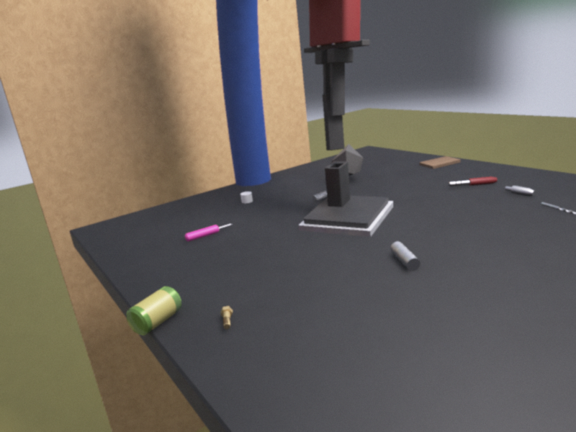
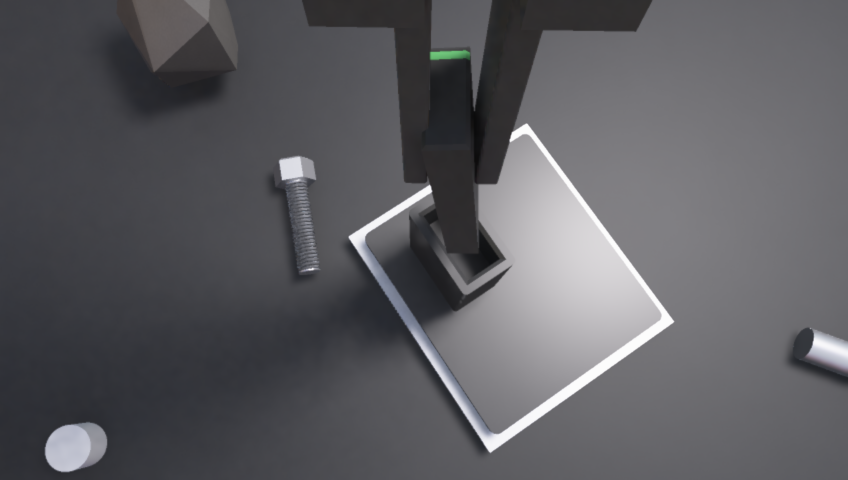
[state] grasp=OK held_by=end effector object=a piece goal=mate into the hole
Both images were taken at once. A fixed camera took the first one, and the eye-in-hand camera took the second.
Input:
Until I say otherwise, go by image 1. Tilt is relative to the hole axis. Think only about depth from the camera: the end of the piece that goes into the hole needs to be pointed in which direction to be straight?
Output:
Away from the camera

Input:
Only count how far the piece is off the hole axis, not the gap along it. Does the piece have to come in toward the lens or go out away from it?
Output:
in

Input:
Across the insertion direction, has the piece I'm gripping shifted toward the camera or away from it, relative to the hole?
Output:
It has shifted away from the camera.

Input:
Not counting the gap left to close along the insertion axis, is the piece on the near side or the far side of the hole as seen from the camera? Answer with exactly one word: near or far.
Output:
far
